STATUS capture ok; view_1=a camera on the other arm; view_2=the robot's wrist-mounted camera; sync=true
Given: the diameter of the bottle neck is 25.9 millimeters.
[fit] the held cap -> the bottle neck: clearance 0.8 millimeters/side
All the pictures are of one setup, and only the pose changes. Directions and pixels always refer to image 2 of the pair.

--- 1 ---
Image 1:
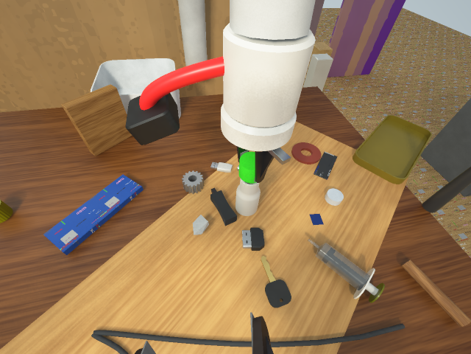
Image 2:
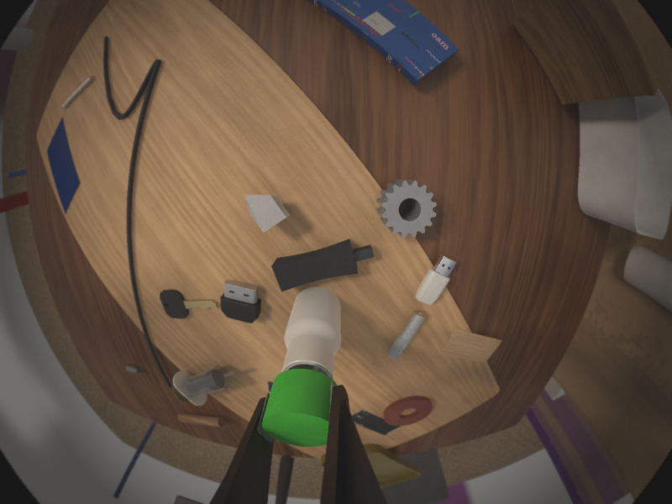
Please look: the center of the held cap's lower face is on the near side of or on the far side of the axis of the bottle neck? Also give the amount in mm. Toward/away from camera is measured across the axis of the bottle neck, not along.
0.0 mm
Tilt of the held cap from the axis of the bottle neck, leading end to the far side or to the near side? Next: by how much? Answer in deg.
0°
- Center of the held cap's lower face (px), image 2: (305, 389)
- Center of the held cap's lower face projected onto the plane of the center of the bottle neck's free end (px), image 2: (307, 378)
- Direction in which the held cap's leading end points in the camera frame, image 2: [0.01, -0.32, 0.95]

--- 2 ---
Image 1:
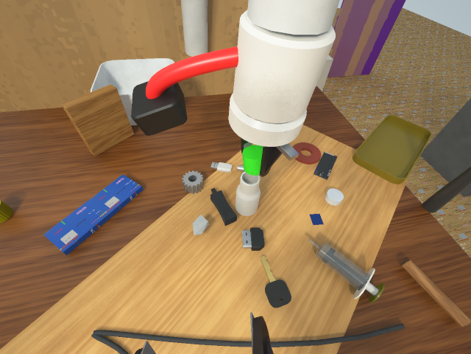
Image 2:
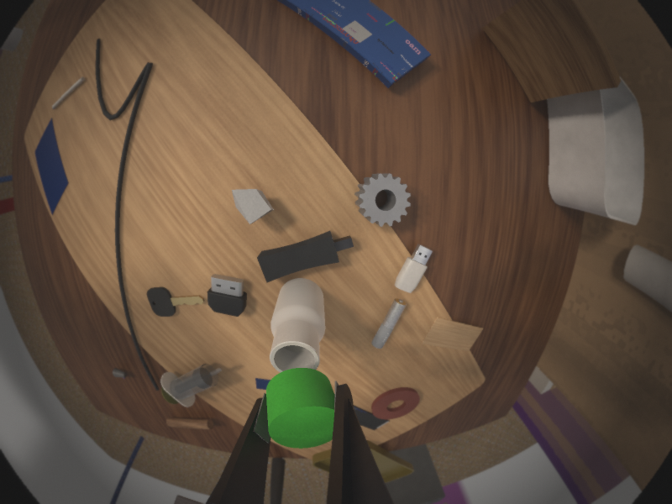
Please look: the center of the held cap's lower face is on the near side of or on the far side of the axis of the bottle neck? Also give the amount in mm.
Far side, 6.1 mm
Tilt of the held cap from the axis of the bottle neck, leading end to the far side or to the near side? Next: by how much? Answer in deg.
Far side, 5°
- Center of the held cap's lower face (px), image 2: (299, 391)
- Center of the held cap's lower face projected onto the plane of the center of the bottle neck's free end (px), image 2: (300, 369)
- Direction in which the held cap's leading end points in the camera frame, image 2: [-0.25, -0.21, 0.94]

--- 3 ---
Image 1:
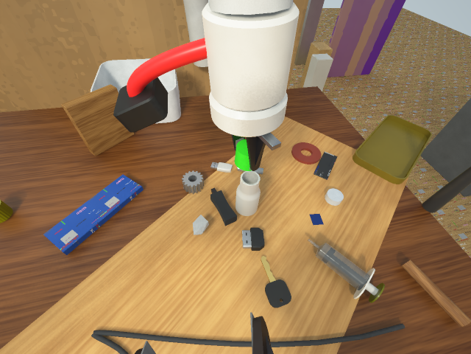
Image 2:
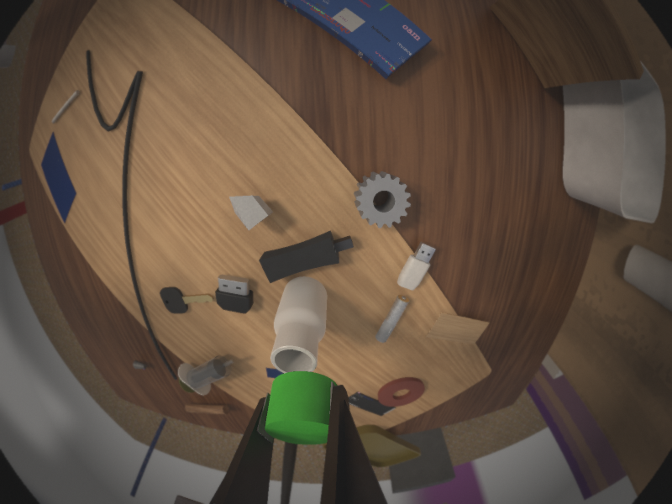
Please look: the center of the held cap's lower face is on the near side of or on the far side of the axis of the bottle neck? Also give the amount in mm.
Near side, 5.9 mm
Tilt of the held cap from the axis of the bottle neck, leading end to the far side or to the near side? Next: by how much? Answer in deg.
Near side, 4°
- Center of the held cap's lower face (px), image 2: (305, 388)
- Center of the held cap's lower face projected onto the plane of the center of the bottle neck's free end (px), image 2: (308, 357)
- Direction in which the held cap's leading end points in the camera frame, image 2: [-0.03, -0.44, 0.90]
